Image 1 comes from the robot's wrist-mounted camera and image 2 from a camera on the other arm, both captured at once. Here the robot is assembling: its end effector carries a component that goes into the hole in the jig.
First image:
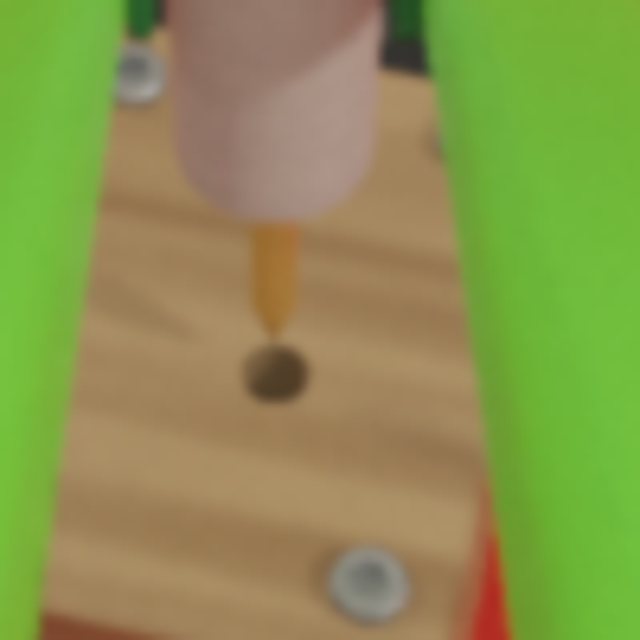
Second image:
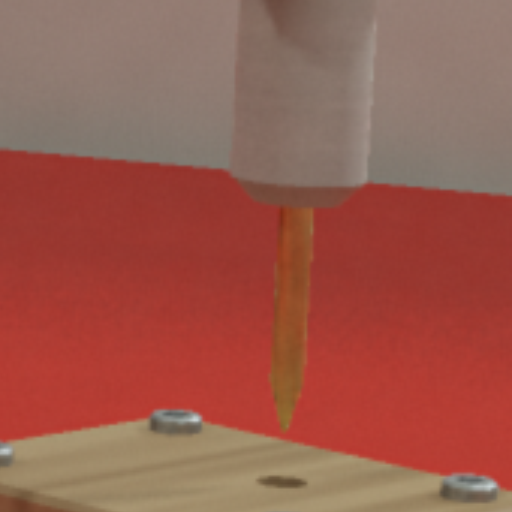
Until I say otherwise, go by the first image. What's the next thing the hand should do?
It's lined up and straight, so guide it straight in.
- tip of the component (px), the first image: (273, 338)
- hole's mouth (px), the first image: (275, 373)
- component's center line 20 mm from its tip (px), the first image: (273, 153)
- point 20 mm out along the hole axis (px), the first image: (275, 197)
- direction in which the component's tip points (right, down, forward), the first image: [0.00, 0.65, 0.76]
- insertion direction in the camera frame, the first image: [0.00, 0.65, 0.76]
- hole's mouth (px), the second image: (281, 482)
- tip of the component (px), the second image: (284, 431)
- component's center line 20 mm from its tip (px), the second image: (297, 196)
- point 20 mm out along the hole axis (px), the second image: (294, 249)
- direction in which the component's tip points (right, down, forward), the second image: [-0.06, 0.97, 0.22]
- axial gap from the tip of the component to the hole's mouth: 4.4 mm
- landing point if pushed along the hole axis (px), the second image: (281, 482)
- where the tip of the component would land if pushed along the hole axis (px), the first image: (273, 374)
